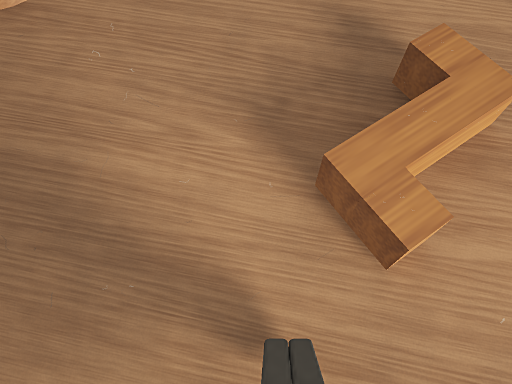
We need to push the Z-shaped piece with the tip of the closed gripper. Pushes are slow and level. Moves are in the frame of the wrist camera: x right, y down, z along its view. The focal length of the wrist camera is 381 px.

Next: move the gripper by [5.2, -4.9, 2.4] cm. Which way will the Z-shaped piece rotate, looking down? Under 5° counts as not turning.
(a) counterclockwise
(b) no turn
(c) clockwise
a
